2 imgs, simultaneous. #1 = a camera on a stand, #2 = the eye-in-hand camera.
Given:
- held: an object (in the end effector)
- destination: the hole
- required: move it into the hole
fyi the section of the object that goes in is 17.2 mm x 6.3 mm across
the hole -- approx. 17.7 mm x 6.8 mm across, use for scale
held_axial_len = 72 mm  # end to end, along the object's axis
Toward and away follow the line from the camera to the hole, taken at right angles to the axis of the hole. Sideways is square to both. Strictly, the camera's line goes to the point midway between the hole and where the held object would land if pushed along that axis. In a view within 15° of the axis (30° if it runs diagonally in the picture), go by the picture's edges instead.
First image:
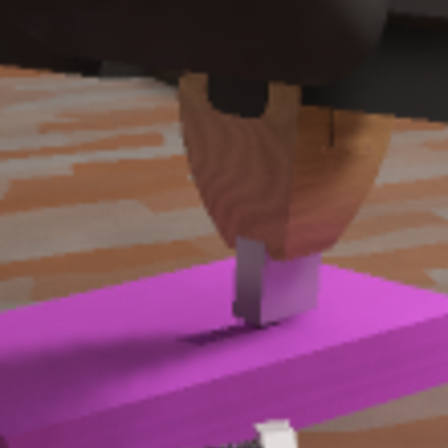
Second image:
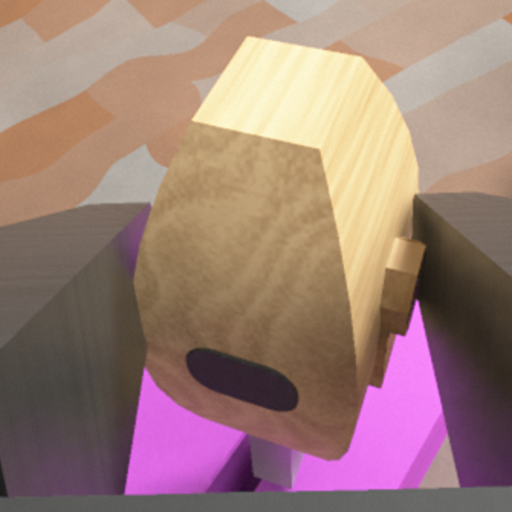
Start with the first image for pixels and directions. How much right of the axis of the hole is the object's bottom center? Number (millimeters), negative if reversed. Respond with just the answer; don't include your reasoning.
8.6
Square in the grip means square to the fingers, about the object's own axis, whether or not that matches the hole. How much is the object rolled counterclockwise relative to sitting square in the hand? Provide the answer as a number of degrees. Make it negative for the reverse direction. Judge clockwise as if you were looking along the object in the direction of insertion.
-21
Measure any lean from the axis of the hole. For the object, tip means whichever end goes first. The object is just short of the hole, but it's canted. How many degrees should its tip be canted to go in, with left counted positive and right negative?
-7°
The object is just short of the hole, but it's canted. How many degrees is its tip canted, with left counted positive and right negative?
+7°
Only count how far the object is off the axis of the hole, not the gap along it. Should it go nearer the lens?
Yes
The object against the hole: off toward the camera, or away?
away
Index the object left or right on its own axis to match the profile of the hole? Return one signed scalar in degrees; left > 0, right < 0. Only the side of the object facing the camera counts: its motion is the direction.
16
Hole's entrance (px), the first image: (228,330)
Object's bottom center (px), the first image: (275,313)
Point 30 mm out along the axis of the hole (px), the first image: (216,168)
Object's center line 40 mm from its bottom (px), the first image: (290,96)
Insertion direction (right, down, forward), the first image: [0.04, 0.96, 0.28]
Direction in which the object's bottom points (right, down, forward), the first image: [-0.10, 0.96, 0.28]
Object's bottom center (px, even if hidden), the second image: (290,434)
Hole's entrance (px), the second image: (245,466)
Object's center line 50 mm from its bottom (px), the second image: (284,235)
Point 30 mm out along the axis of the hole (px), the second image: (204,377)
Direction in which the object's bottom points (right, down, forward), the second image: [0.04, 0.72, 0.69]
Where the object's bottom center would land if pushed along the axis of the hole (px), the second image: (292,441)
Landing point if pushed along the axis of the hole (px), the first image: (276,325)
